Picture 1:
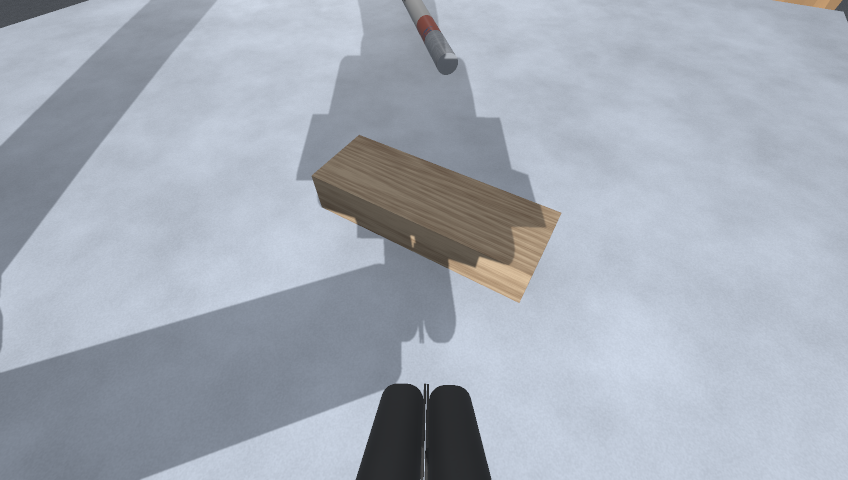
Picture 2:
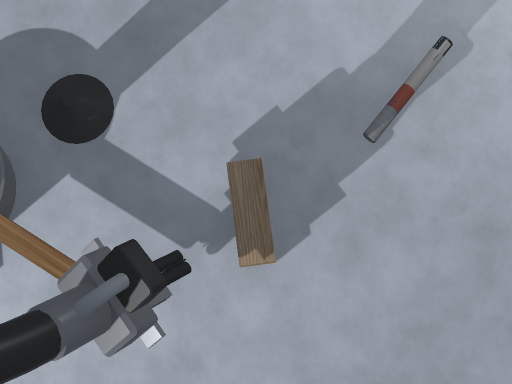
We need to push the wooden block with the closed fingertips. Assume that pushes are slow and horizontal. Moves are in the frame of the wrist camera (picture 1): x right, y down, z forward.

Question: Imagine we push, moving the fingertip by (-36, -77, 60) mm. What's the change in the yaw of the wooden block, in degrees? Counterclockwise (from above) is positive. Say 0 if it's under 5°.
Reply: -16
